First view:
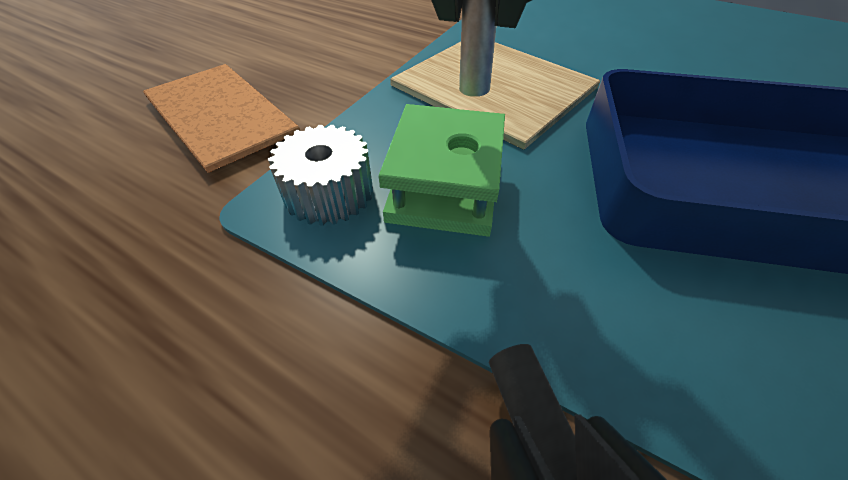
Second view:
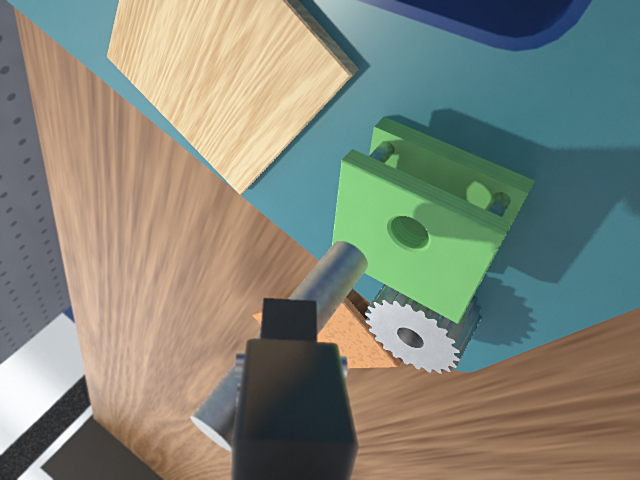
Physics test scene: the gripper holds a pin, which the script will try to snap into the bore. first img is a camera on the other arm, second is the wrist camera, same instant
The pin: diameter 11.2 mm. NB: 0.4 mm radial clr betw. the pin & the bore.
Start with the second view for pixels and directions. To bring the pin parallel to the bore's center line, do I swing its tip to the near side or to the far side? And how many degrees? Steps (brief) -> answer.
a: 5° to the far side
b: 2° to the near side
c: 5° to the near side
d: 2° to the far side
If it were straight, the pin would be seen about 55° from end-on
It's seen about 57° from end-on
Its rear end leans 57 - 55 = 2° to the far side, so its tip points to the near side
Answer: d
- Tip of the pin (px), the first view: [474, 88]
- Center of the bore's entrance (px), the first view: [463, 143]
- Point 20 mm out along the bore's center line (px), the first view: [467, 95]
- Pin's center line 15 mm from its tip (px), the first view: [477, 46]
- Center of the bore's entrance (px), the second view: [408, 234]
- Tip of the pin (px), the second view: [349, 256]
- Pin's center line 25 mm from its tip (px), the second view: [296, 325]
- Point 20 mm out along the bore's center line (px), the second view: [374, 281]
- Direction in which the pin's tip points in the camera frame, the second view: [0.55, -0.65, 0.53]
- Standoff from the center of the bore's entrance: 17.9 mm
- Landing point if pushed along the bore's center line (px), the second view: [381, 216]
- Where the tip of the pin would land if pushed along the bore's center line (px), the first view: [470, 130]
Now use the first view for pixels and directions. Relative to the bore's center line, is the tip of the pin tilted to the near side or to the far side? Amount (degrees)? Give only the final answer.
0°
